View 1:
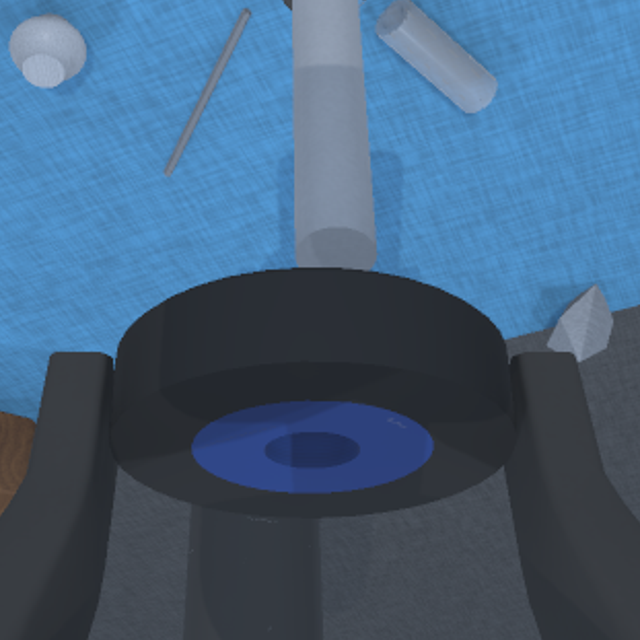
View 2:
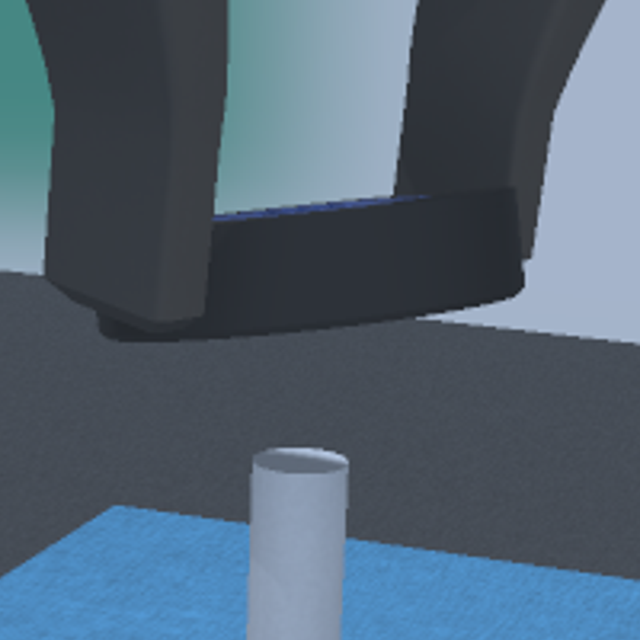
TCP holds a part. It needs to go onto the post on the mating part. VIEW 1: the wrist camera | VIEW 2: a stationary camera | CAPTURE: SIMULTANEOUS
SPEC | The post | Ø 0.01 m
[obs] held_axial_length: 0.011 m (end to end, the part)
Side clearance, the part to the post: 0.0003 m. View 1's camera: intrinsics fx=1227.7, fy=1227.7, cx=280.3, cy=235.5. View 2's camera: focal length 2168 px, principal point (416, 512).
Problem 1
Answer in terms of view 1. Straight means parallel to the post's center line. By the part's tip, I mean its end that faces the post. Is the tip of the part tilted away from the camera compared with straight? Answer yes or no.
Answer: no
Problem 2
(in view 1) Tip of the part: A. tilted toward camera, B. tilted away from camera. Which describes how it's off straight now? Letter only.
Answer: A
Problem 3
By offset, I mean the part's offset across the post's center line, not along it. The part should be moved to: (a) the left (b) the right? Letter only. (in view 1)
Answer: b
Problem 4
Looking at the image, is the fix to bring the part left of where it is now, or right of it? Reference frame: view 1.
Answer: The fix is to bring it right.
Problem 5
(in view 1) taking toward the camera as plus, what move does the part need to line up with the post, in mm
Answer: +1.8 mm
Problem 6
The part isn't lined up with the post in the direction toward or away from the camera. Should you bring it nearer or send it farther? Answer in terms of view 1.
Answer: Nearer
